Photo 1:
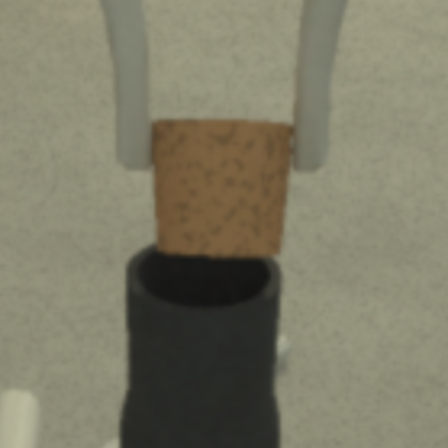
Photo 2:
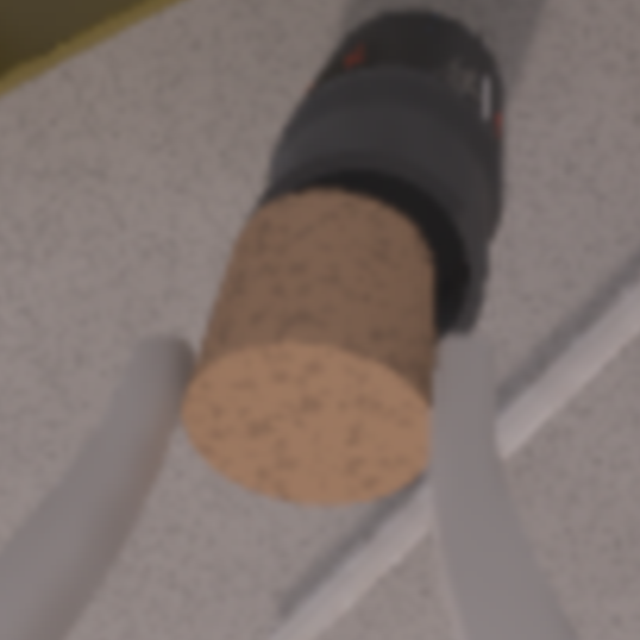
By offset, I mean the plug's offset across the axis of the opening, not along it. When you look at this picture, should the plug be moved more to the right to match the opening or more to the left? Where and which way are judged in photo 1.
left
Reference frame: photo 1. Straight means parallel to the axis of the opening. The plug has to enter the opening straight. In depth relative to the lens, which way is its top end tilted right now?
Away from the lens
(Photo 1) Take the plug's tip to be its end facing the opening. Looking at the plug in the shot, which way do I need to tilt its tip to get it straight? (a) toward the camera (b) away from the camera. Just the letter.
b
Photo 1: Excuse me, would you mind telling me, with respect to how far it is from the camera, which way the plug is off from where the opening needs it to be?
Too near the camera
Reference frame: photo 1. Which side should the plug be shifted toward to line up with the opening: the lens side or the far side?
the far side
